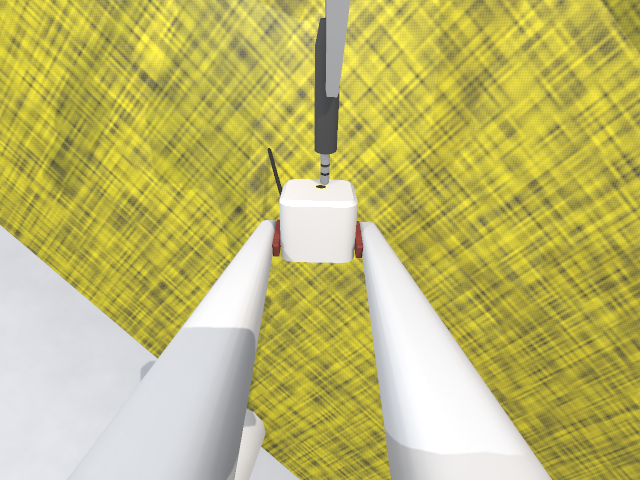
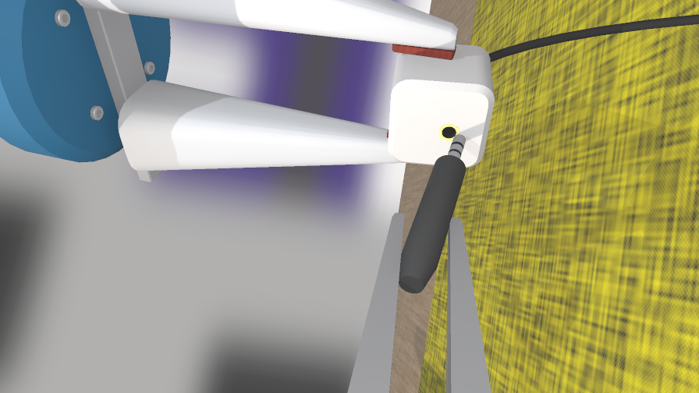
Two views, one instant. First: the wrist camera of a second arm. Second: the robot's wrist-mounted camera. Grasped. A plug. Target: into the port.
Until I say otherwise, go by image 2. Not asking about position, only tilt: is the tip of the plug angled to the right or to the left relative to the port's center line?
Right
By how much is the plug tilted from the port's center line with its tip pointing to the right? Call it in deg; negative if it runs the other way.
11
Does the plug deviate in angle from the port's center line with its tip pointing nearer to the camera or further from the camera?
Further
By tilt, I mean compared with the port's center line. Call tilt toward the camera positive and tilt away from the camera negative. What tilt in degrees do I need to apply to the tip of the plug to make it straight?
+2°
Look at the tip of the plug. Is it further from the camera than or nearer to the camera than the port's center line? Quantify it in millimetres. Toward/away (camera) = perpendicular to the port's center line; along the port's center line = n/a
1.9 mm further
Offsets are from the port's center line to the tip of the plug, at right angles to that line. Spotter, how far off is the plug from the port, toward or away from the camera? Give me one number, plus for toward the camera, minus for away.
-1.9 mm
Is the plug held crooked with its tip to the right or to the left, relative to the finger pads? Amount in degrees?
11° right
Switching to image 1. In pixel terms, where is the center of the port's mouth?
[320, 186]
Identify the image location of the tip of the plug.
[324, 183]
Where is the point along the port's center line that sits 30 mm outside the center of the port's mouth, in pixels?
[322, 103]
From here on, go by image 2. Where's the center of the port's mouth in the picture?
[449, 132]
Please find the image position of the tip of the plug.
[459, 138]
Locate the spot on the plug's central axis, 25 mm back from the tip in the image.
[441, 194]
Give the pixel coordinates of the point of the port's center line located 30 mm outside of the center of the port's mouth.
[448, 204]
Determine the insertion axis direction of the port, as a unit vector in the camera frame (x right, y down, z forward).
[0.14, -0.66, 0.74]
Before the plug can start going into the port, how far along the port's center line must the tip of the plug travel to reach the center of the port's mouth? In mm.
0.4 mm
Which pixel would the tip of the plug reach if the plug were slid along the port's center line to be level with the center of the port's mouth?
[459, 137]
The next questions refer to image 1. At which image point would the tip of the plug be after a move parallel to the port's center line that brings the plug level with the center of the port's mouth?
[324, 184]
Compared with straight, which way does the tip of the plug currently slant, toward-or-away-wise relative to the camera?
Away from the camera
